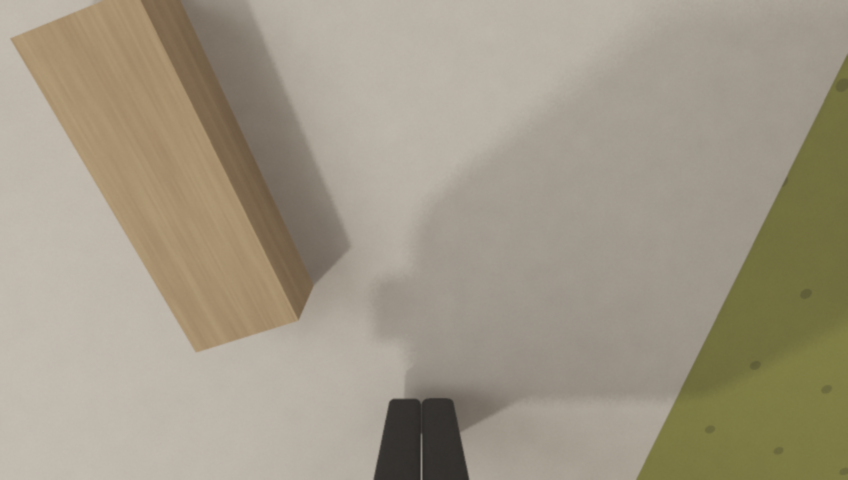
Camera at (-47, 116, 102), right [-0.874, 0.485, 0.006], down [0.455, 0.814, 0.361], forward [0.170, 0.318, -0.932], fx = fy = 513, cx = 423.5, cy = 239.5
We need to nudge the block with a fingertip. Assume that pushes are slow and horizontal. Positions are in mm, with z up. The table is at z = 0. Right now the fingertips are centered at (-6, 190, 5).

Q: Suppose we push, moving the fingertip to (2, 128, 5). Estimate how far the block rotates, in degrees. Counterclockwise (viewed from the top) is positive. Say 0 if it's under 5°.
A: 0
